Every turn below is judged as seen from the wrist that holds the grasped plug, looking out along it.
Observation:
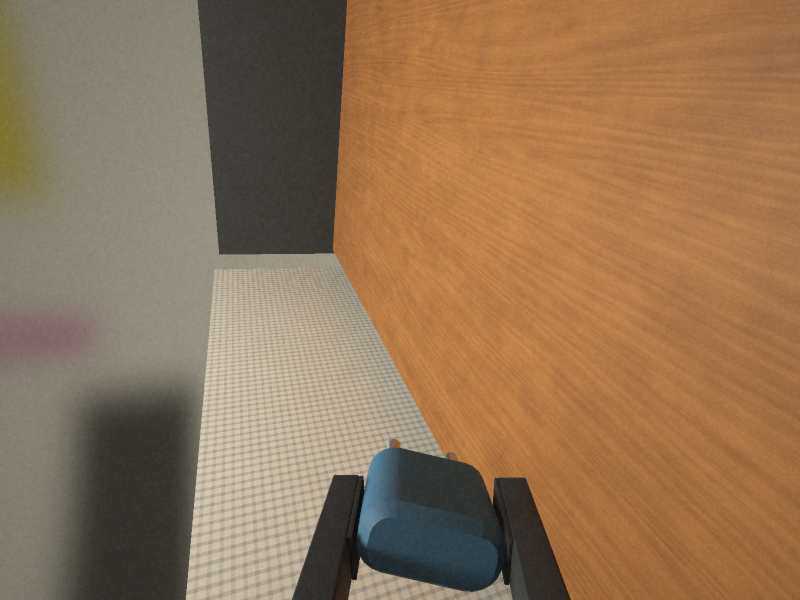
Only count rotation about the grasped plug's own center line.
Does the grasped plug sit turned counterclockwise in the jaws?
No
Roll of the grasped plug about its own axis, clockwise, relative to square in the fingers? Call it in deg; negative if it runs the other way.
15
